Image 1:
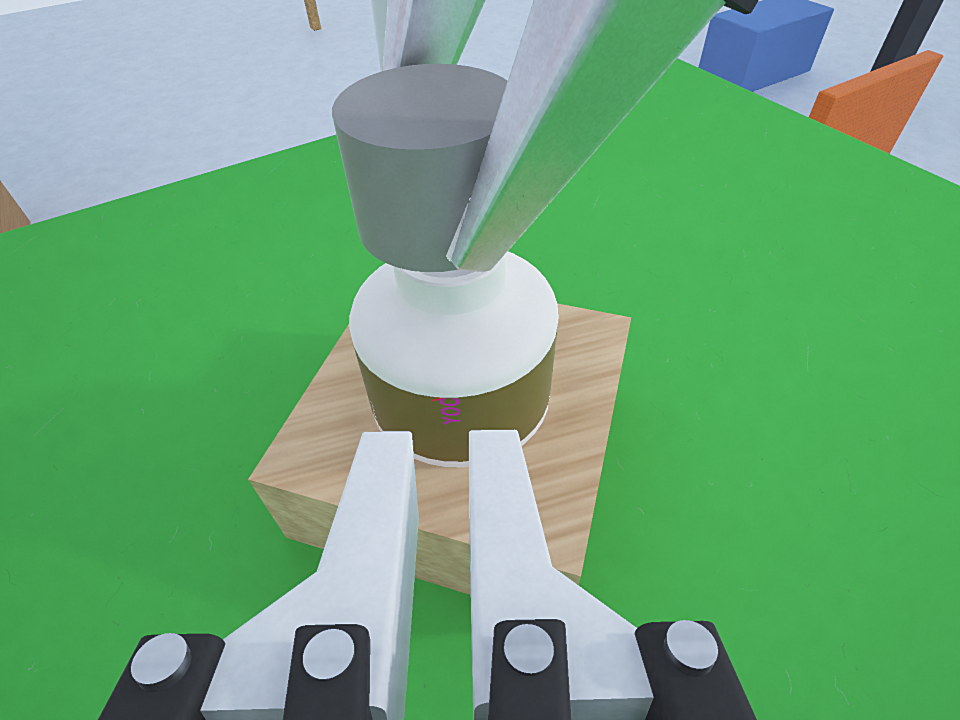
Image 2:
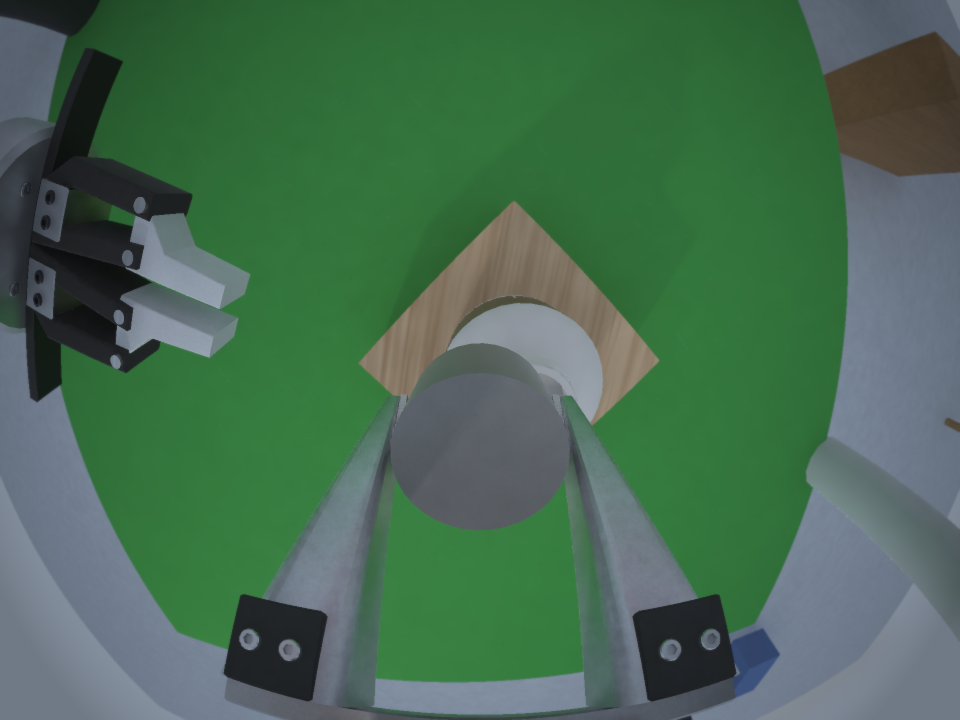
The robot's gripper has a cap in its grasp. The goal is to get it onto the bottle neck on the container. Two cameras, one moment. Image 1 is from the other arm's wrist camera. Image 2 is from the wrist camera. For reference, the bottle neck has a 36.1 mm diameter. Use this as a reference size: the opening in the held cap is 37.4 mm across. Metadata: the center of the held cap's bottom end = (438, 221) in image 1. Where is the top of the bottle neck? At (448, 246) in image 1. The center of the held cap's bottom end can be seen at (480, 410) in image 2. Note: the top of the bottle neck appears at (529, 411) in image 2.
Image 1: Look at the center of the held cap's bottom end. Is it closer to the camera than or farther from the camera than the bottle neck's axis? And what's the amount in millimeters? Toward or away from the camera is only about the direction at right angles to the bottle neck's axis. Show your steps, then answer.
Image 1: leading end at (438, 221), bottle neck at (448, 246)
Image 2: leading end at (480, 410), bottle neck at (529, 411)
Let g be the gap along the axis, d the offset away from image 1's camera, and s the offset to the right in image 1
s ≈ -2.3 mm
In image 1 it looks 6.5 mm out along the axis: 0.8 g + 0.6 d = 6.5
In image 2 it looks -14.0 mm across the axis (right is positive): 0.75 d - 0.66 s = -14.0
Solving: g = 23.6 mm, d = -20.7 mm
Final answer: 20.7 mm closer
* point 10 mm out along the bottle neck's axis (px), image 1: (446, 219)
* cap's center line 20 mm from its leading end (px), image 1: (431, 148)
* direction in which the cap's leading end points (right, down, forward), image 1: [0.03, 0.66, 0.75]
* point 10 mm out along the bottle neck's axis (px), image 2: (533, 421)
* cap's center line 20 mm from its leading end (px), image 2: (480, 439)
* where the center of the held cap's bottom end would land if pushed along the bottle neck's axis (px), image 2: (480, 385)
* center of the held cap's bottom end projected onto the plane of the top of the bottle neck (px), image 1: (444, 291)
